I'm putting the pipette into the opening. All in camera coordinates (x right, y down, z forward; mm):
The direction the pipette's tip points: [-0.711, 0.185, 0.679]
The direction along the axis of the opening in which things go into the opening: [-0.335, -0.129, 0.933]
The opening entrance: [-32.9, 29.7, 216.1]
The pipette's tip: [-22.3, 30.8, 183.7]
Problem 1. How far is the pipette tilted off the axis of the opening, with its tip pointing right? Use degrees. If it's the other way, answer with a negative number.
-27

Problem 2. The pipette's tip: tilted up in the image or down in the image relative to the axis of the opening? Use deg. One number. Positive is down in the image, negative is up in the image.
16

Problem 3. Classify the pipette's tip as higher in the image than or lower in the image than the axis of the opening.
Higher

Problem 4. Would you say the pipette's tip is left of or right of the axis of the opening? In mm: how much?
Left, 1 mm
